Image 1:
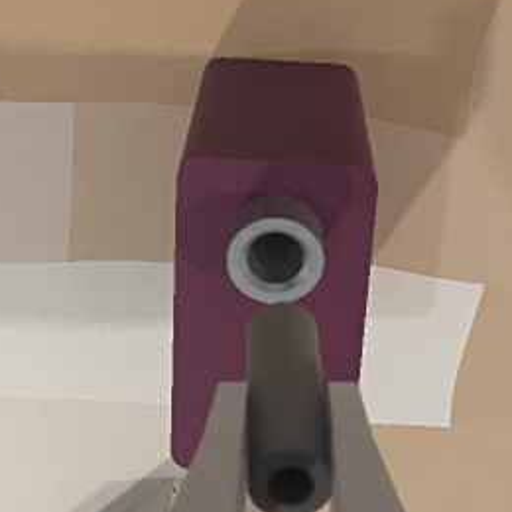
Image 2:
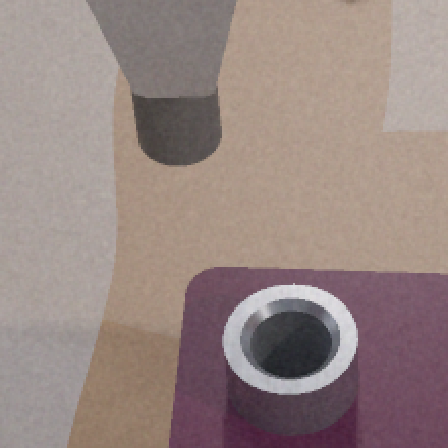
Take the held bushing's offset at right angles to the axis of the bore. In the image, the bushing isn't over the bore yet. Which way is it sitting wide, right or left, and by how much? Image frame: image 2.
Left, 9 mm
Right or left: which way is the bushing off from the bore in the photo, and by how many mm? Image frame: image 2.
Left, 9 mm
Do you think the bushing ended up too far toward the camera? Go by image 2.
No
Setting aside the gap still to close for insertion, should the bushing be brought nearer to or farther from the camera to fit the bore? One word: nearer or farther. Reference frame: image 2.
nearer
